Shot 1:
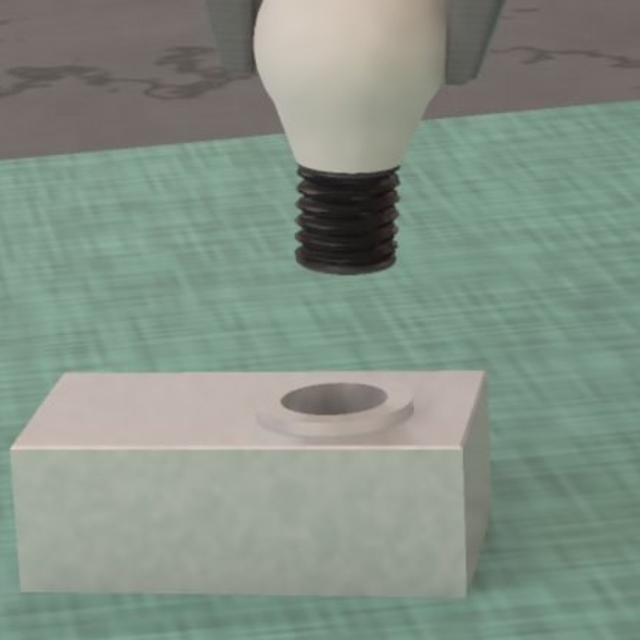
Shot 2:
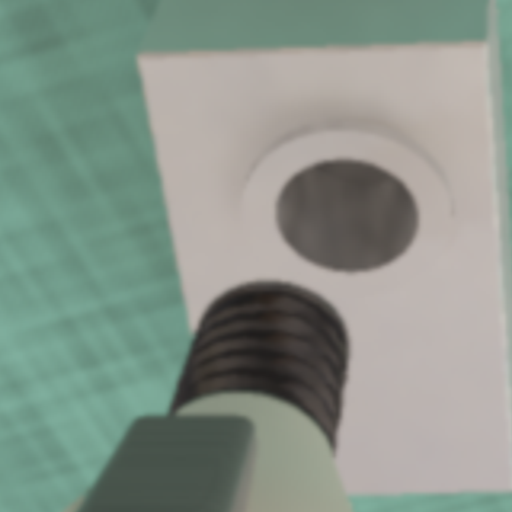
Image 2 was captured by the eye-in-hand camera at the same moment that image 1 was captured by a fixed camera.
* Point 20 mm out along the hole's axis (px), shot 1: (329, 280)

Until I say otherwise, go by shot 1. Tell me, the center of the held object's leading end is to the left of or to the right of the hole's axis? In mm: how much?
3 mm right

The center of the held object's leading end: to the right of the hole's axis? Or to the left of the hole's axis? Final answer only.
Right
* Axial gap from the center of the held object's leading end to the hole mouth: 22 mm
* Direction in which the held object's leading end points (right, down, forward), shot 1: [0.02, 0.93, 0.37]
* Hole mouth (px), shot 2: (347, 217)

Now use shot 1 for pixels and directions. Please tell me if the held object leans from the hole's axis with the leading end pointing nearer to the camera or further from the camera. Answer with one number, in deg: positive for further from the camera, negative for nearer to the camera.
1
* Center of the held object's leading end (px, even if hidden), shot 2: (274, 339)
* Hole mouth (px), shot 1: (334, 398)
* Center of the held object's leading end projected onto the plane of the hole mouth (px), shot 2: (304, 204)

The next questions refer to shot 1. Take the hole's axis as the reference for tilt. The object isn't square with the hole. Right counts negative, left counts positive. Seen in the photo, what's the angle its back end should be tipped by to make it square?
4°

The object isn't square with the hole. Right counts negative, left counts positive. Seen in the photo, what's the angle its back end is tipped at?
-4°
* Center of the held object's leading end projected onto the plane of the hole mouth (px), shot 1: (350, 389)
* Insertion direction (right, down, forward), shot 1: [0.08, 0.94, 0.34]

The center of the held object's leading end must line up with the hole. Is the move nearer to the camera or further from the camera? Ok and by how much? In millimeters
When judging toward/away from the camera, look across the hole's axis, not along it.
5 mm nearer

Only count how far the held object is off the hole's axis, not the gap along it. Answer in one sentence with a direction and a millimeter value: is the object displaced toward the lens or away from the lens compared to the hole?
It is displaced 5 mm away from the lens.
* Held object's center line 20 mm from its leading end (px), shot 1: (349, 141)
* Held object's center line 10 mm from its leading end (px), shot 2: (257, 409)
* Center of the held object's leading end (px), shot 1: (345, 261)
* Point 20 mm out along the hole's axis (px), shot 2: (325, 340)
